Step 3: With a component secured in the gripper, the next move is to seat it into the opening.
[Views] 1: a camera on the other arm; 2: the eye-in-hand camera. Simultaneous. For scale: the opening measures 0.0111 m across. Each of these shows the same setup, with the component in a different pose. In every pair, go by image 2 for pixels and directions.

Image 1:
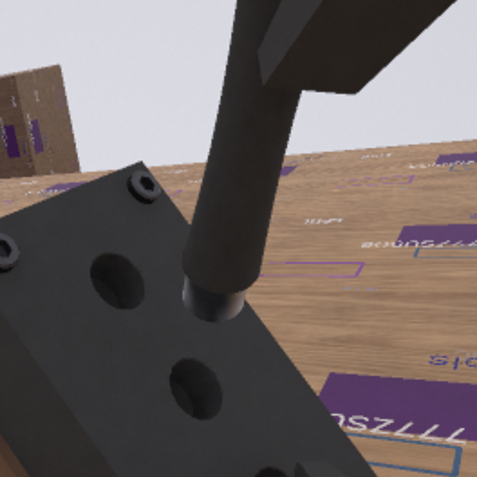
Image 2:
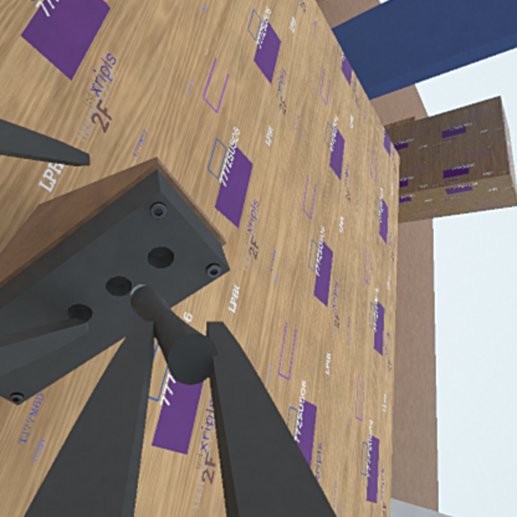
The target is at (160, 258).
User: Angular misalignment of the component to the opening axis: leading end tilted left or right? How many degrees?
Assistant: Left, 9.8°
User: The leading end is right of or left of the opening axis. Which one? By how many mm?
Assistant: Left, 9 mm
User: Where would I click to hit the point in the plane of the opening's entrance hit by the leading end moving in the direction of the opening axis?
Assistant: (141, 276)

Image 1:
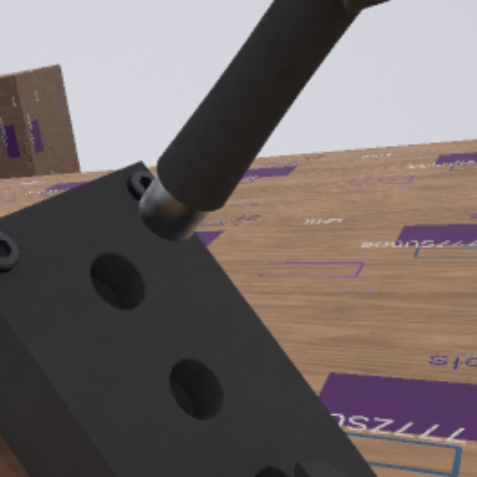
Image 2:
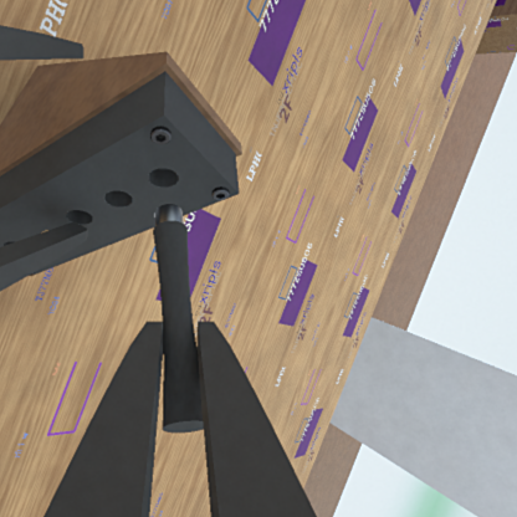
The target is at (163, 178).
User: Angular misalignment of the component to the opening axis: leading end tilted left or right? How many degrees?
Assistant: Left, 4.2°
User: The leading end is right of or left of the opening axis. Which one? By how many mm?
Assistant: Right, 2 mm
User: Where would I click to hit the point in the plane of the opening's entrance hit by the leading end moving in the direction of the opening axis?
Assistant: (169, 176)

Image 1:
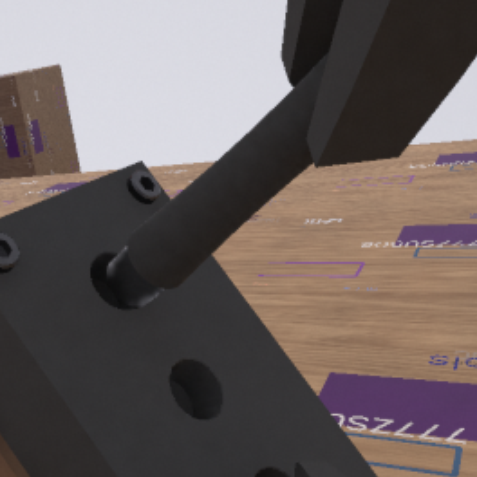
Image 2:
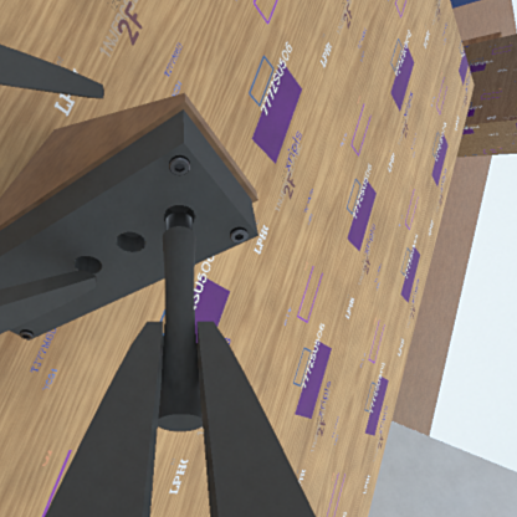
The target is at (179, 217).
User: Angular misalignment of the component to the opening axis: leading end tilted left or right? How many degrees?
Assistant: Left, 0.4°
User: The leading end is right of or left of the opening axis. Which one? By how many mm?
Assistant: 0 mm
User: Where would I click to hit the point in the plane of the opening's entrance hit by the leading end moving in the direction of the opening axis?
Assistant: (179, 221)

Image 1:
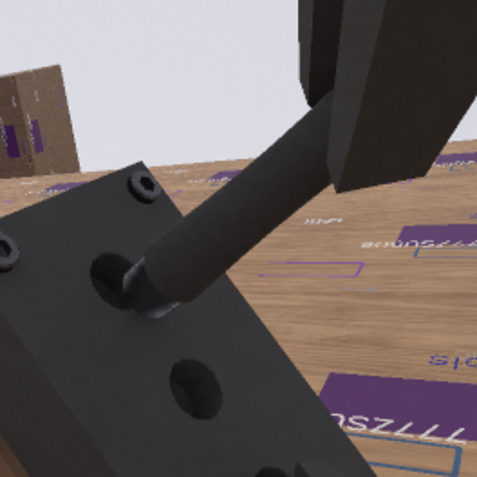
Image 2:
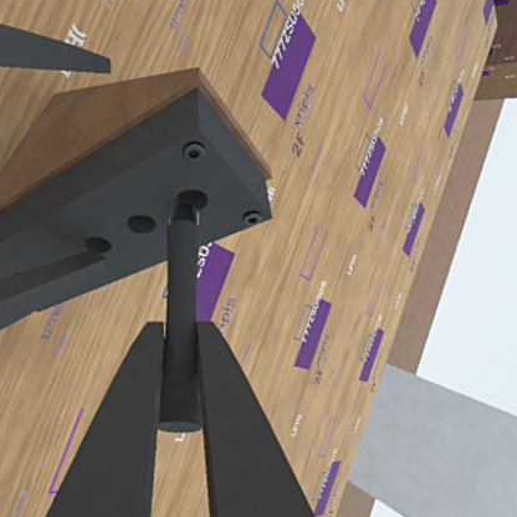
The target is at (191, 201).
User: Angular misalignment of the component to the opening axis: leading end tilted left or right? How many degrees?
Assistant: Right, 1.5°
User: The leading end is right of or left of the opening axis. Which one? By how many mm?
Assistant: Left, 3 mm
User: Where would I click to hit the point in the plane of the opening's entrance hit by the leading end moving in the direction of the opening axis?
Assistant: (184, 208)

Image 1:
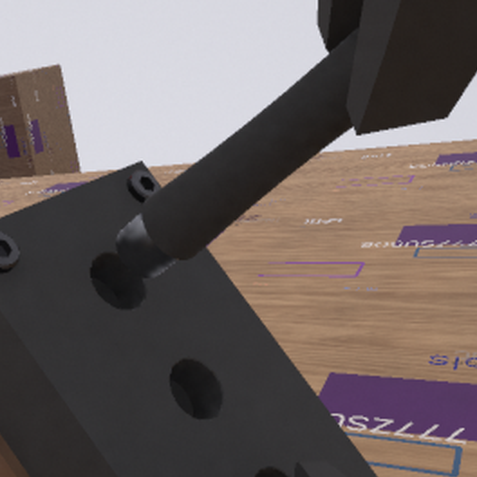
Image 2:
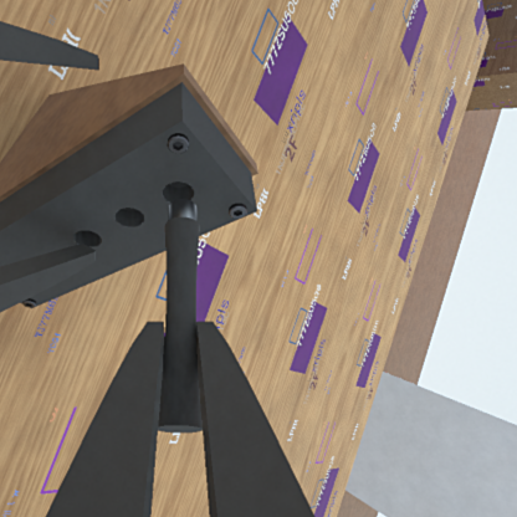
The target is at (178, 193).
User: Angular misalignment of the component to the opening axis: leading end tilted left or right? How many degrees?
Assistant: Right, 1.0°
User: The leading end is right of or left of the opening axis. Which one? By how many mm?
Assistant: Right, 2 mm
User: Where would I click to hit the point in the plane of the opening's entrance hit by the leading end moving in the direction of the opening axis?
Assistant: (182, 193)
